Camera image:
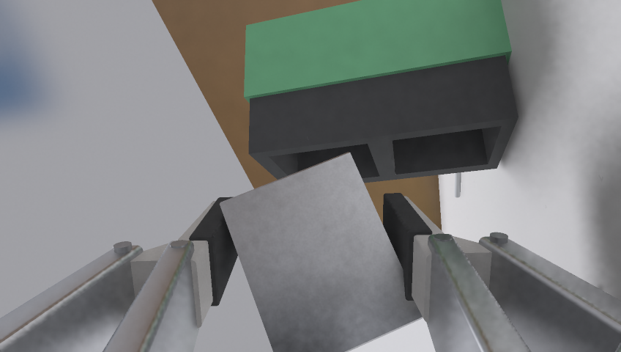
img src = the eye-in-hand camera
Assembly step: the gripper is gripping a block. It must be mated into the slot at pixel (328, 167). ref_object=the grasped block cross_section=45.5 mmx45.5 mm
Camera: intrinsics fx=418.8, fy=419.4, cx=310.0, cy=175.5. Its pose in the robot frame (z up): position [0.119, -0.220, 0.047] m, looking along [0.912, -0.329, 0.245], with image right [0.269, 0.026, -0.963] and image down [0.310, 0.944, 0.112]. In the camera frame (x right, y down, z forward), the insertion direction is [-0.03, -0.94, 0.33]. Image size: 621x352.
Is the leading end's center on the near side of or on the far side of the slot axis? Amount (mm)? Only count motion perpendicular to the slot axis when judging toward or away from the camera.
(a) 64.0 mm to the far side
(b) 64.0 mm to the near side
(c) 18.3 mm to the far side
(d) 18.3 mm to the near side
b

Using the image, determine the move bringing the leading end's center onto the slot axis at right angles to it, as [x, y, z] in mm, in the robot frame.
[66.6, 0.0, -1.2]

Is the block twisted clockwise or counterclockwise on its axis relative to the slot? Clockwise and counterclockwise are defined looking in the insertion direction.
clockwise

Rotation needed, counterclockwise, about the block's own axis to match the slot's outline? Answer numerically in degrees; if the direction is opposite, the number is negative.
15

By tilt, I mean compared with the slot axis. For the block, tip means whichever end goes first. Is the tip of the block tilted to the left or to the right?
The tip is tilted to the left.

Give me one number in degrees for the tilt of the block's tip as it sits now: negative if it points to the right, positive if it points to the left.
+21°

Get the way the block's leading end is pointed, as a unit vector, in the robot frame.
[-0.18, -0.93, 0.32]

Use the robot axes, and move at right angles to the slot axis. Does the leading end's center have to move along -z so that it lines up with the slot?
yes

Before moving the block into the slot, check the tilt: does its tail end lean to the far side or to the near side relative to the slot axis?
far side

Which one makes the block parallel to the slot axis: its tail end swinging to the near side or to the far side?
near side
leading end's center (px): (288, 190)
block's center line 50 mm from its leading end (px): (340, 320)
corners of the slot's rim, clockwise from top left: (268, 156), (367, 143), (379, 176), (297, 185)
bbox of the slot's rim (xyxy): [268, 143, 379, 185]
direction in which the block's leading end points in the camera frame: [-0.38, -0.90, 0.22]
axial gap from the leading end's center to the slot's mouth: 32.7 mm
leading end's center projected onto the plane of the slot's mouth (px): (287, 113)
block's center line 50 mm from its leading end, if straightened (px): (289, 332)
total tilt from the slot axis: 22°
